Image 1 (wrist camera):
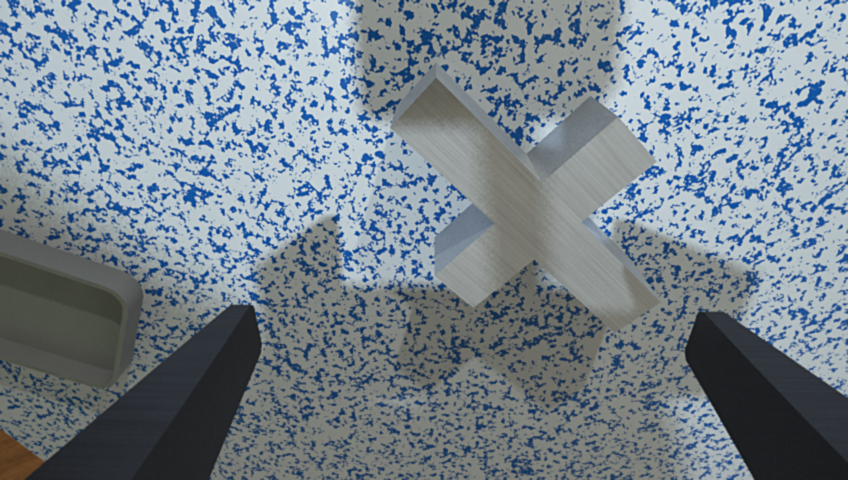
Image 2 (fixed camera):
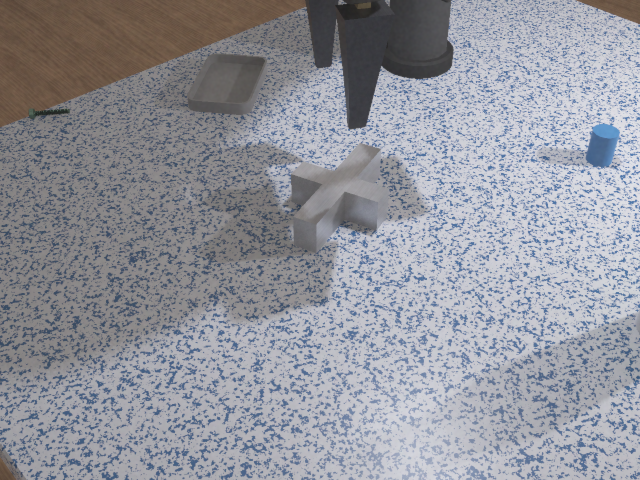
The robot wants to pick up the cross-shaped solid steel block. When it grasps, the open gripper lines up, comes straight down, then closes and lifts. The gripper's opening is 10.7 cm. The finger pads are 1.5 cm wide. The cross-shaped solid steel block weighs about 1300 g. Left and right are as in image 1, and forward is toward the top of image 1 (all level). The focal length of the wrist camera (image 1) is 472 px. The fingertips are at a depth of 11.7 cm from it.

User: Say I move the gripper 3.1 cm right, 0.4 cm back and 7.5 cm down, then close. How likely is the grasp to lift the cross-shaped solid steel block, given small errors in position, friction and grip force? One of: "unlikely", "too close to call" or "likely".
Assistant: too close to call
